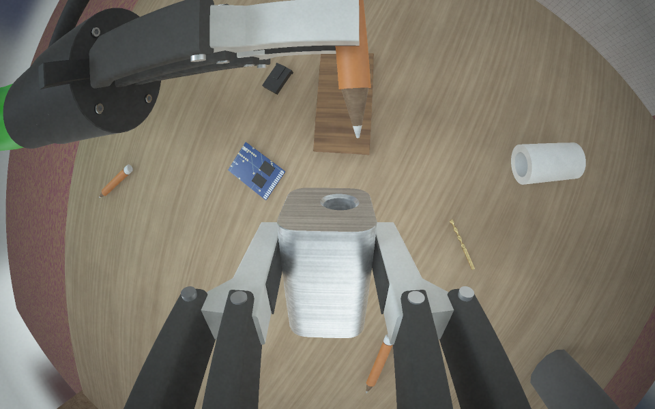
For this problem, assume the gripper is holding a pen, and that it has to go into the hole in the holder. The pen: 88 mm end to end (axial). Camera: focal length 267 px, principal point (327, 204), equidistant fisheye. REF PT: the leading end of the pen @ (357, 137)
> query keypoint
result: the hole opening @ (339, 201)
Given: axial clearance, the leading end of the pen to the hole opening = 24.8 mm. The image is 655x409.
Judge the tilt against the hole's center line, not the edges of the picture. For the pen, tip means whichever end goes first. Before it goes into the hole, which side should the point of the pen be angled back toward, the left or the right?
It should be angled back toward the left.
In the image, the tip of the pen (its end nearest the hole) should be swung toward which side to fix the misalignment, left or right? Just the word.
left
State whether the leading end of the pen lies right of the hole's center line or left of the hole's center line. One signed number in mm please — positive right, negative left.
6.0
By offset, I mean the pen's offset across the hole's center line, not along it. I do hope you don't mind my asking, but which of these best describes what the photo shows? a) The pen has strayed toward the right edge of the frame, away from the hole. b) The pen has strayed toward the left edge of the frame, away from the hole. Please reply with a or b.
a
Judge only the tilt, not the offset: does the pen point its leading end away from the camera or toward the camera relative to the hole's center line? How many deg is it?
toward, 2°
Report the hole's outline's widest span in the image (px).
32 px
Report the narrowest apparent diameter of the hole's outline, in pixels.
13 px
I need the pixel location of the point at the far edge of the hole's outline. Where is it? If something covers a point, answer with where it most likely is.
(340, 195)
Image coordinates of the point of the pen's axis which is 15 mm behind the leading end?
(355, 95)
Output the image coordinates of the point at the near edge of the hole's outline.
(338, 208)
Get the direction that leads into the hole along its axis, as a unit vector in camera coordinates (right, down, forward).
[0.00, 0.91, 0.42]
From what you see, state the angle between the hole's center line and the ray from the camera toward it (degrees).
66°
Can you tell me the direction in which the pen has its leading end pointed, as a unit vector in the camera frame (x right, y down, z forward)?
[0.08, 0.92, 0.38]
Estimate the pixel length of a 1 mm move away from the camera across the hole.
1.1
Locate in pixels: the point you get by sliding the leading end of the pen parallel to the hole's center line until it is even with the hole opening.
(355, 202)
